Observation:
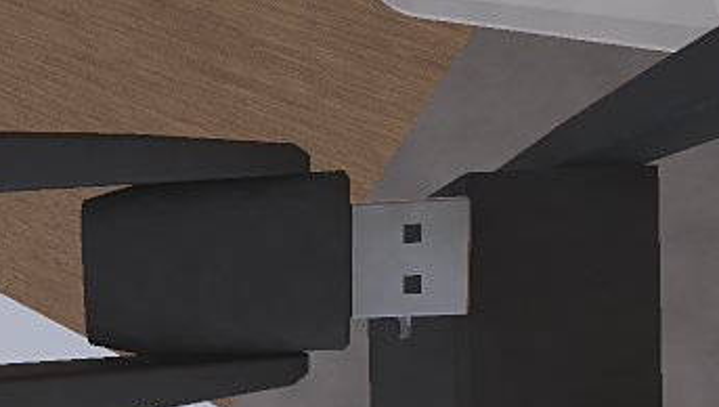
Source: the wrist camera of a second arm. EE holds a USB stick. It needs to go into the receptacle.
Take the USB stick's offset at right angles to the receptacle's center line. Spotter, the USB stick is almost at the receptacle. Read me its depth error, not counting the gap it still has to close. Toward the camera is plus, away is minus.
+27 mm
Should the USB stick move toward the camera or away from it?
away
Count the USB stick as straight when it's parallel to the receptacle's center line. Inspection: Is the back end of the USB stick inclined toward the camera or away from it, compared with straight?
The back end is inclined 11° away from the camera.
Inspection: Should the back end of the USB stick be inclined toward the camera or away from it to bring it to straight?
The back end should be inclined 11° toward the camera.
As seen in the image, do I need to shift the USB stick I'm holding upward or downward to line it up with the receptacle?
downward
